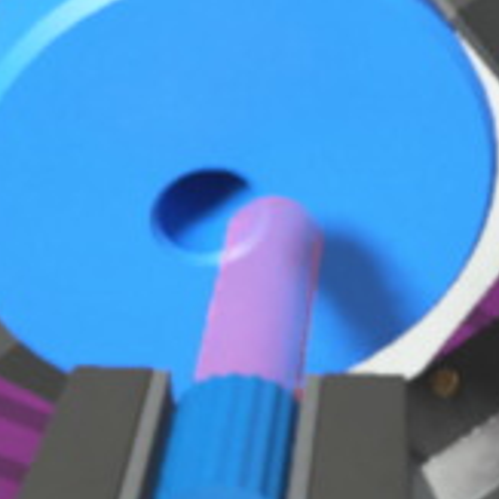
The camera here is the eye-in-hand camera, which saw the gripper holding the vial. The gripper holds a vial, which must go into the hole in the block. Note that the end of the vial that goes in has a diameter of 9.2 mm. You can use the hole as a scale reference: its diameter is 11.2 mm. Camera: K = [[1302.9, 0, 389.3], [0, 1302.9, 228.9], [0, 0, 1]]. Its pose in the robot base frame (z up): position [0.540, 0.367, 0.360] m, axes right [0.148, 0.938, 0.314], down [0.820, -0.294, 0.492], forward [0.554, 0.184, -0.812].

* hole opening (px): [210, 217]
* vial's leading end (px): [276, 230]
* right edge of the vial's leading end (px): [316, 227]
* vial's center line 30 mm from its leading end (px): [236, 449]
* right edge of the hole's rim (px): [261, 205]
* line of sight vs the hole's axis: 35°
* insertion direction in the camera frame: [-0.23, -0.58, 0.79]
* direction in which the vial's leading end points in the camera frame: [0.04, -0.60, 0.80]

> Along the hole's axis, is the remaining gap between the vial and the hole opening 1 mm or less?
no
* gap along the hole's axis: 9.3 mm
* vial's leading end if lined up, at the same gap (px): [221, 268]
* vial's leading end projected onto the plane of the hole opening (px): [262, 180]
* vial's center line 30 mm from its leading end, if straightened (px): [333, 438]

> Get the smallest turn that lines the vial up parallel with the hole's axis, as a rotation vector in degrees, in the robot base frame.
[-15, 1, 1]

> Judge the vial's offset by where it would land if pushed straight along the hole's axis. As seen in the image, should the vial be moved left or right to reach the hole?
Left

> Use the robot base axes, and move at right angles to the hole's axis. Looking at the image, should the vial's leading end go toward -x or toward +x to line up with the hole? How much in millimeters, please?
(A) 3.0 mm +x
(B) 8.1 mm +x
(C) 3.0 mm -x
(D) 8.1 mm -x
A

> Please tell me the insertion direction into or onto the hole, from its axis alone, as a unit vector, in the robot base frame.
[-0.07, 0.10, -0.99]

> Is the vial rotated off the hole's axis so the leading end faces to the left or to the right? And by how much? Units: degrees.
right, 16°

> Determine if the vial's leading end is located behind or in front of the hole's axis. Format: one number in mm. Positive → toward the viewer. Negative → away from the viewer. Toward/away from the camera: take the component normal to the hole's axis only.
3.1

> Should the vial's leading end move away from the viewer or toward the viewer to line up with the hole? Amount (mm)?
away, 3.1 mm
